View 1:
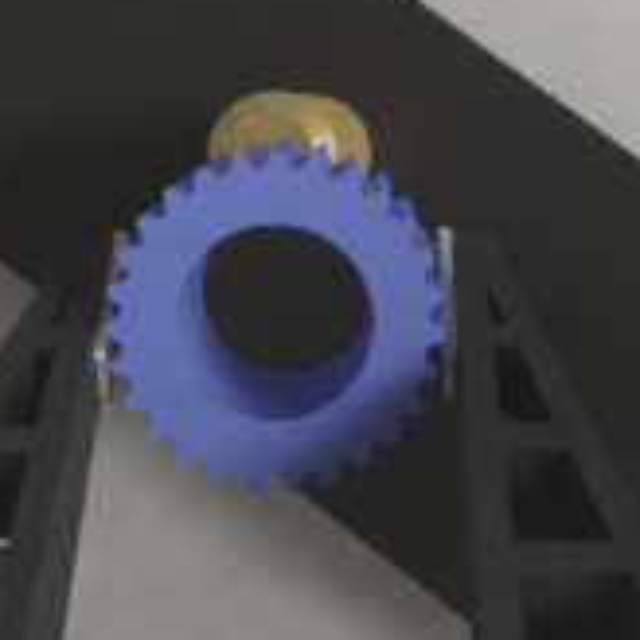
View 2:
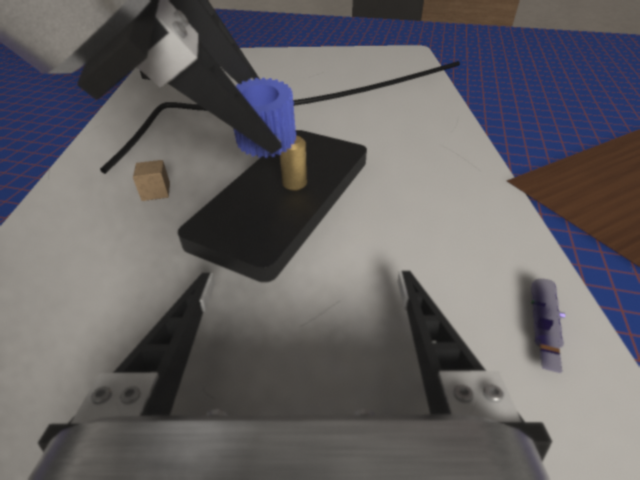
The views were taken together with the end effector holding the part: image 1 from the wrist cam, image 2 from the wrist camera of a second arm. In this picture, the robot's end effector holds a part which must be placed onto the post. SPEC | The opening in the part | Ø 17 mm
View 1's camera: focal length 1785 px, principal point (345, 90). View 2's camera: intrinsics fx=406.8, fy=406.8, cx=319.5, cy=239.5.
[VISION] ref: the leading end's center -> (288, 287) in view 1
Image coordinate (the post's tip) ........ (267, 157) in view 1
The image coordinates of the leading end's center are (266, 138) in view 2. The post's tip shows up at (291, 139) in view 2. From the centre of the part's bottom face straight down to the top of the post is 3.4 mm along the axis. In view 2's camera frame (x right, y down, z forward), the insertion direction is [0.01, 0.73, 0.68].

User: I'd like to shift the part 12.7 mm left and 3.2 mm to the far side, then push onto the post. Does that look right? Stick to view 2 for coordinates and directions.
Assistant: Not yet. That move goes the wrong way. Swing the part's tail end 8.1° to the far side, pivoting on its leading end. Move the part 12.7 mm right and 3.2 mm to the far side. Then slide it straight on.
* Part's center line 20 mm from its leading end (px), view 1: (277, 316)
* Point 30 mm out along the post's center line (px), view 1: (197, 164)
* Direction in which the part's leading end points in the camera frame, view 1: [0.02, -0.02, 1.00]
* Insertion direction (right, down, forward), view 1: [0.16, 0.02, 0.99]
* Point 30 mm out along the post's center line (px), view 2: (288, 80)
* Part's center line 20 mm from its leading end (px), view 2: (260, 101)
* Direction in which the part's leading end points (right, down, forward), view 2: [0.02, 0.63, 0.78]
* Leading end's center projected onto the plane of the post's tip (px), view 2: (266, 144)
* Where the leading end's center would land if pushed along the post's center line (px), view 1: (294, 284)
